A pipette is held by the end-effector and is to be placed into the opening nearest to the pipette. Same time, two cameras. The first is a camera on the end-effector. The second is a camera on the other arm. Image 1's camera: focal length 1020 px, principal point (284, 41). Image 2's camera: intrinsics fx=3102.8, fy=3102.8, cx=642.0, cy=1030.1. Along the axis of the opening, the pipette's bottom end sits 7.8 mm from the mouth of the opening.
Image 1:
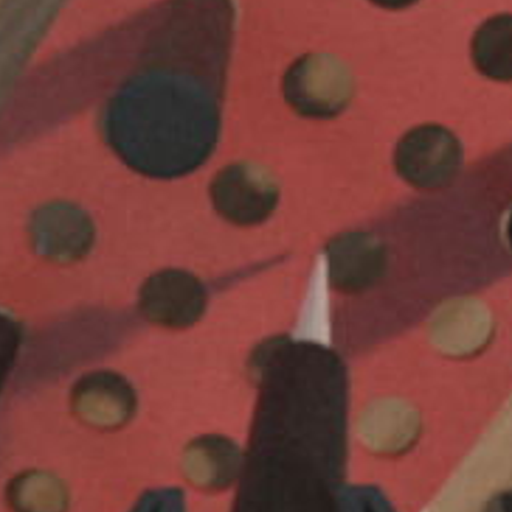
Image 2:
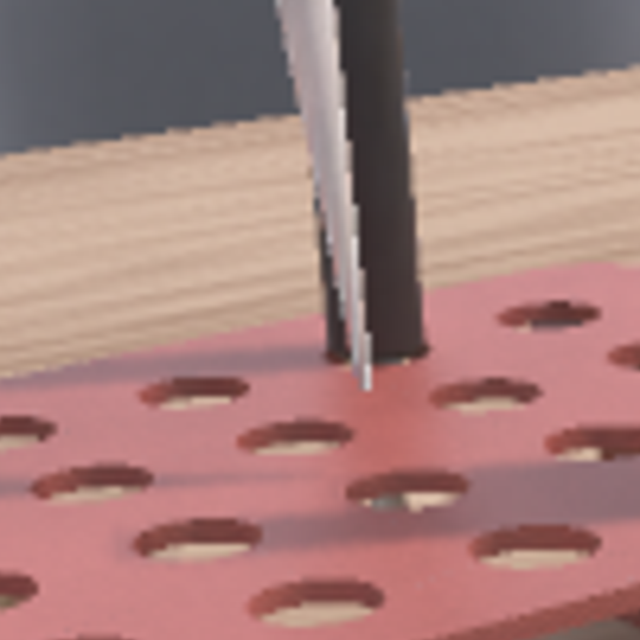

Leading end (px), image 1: (321, 256)
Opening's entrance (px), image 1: (353, 263)
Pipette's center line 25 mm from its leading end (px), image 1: (313, 318)
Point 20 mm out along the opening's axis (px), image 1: (366, 315)
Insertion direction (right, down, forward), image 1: [-0.03, -0.17, 0.98]
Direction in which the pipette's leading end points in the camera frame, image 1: [0.08, -0.13, 0.99]
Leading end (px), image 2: (365, 389)
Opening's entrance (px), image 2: (407, 488)
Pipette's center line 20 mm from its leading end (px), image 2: (332, 172)
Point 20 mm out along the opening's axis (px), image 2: (390, 275)
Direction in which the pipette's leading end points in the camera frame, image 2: [0.12, 0.92, 0.38]
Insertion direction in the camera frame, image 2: [0.04, 0.89, 0.46]
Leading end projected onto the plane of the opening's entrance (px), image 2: (372, 470)
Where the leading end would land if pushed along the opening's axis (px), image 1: (318, 239)
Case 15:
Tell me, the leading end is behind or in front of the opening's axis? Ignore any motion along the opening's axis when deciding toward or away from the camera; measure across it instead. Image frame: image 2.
Behind
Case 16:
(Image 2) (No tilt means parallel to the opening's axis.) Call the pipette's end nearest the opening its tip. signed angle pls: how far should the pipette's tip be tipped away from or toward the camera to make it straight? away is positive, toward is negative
+5.3°
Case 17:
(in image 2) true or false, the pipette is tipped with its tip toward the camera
true
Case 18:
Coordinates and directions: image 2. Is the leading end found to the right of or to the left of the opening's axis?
Left
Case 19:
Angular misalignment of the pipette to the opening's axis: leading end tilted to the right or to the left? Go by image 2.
Right
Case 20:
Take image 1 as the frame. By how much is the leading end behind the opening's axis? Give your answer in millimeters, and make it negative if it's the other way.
-5.5
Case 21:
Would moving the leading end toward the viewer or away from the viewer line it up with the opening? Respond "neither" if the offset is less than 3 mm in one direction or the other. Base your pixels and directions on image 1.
Away
